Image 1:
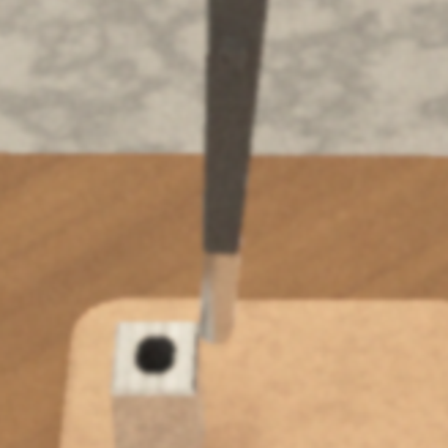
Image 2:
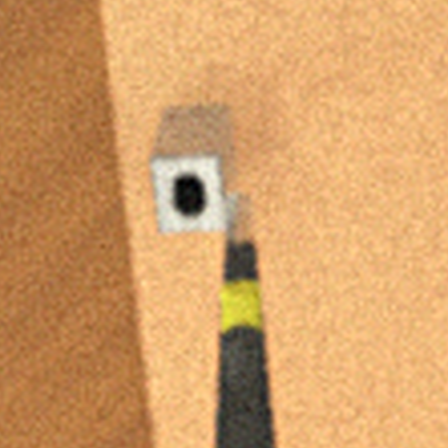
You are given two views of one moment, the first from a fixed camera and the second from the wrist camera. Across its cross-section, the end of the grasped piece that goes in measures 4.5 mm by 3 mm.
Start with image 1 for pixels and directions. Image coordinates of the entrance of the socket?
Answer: (155, 354)
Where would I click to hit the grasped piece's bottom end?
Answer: (216, 326)
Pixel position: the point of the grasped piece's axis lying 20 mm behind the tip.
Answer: (228, 156)
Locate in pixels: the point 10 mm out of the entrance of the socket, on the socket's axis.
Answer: (150, 271)
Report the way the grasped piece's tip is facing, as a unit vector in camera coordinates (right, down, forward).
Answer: [-0.08, 0.66, 0.74]
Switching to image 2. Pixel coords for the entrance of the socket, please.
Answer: (189, 195)
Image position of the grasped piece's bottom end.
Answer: (239, 210)
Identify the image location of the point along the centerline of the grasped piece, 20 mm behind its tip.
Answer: (241, 318)
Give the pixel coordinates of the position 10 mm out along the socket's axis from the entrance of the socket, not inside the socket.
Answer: (178, 241)
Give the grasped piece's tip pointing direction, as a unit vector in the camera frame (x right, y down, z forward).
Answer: [0.00, -0.42, 0.91]
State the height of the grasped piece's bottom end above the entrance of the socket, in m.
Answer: 0.0037 m
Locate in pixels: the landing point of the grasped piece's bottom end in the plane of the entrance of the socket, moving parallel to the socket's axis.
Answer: (241, 194)
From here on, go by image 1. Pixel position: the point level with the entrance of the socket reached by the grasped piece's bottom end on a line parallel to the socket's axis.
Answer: (217, 356)
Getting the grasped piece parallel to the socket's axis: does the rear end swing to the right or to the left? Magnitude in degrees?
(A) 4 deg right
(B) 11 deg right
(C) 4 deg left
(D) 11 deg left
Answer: C
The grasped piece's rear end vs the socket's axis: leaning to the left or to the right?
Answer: right
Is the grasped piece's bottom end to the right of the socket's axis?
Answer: yes
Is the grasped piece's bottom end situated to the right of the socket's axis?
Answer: yes
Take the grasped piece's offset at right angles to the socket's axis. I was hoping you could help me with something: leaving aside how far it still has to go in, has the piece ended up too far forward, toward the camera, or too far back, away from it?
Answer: forward
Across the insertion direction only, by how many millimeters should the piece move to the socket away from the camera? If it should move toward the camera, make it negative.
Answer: +0.6 mm
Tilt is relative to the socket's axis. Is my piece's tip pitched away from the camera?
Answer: Yes.
